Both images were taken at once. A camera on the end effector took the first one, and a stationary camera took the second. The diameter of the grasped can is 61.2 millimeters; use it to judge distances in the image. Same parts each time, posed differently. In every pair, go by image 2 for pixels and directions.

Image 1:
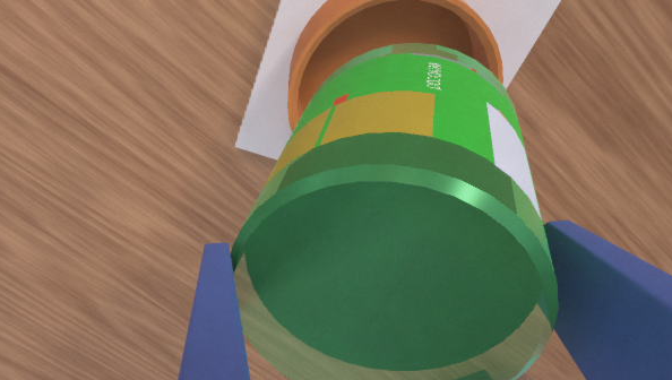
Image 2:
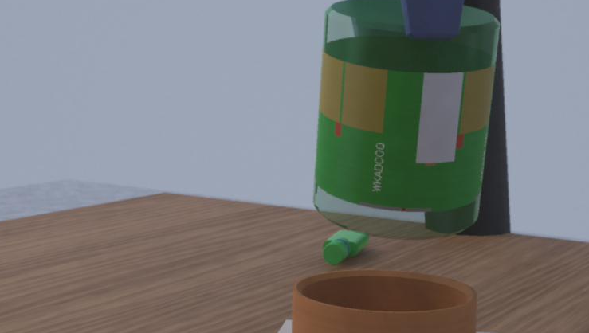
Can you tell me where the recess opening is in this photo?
[384, 289]

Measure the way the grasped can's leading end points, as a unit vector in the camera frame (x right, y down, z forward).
[-0.05, 0.95, 0.30]

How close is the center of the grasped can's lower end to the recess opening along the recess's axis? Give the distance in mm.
30.0 mm

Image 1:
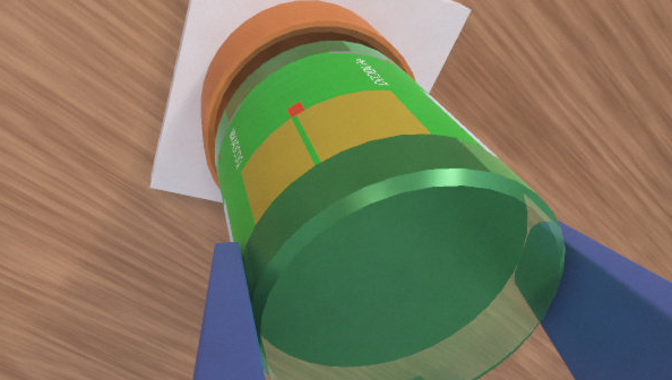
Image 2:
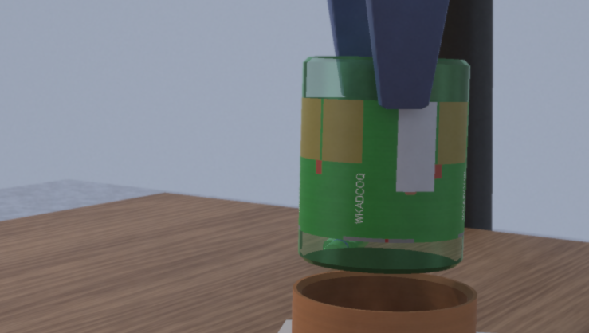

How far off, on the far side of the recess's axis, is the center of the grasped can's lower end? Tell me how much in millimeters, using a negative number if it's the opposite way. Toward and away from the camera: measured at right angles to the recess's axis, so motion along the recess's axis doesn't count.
-1.8

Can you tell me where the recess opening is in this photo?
[384, 289]

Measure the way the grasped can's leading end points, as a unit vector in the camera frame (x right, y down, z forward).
[-0.02, 1.00, 0.07]

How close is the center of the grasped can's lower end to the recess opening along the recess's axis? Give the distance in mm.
11.5 mm

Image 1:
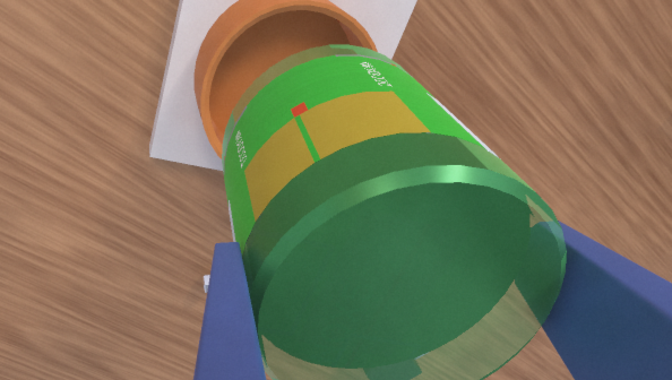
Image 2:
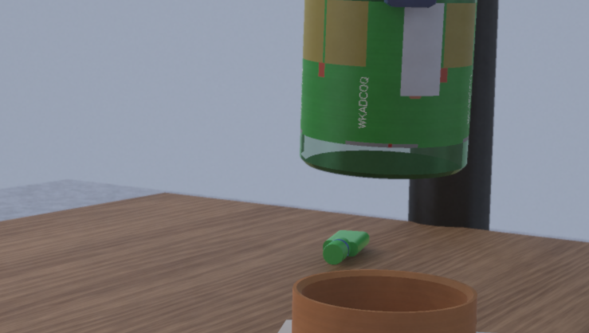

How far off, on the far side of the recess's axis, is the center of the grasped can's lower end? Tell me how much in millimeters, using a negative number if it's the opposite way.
-3.1

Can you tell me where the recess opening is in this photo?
[384, 289]

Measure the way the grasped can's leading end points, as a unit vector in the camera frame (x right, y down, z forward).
[-0.03, 0.98, 0.18]

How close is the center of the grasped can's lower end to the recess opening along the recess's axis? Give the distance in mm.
47.8 mm

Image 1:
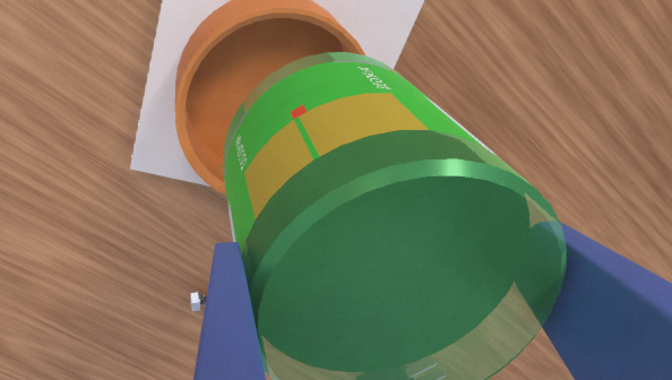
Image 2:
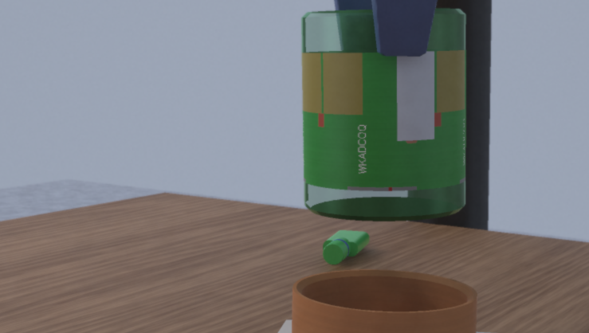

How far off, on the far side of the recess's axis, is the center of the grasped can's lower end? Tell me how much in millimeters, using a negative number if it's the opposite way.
10.1

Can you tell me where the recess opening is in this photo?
[384, 289]

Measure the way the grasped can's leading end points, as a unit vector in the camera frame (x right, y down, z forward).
[0.02, 0.99, 0.11]

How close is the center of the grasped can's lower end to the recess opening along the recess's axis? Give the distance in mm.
29.2 mm
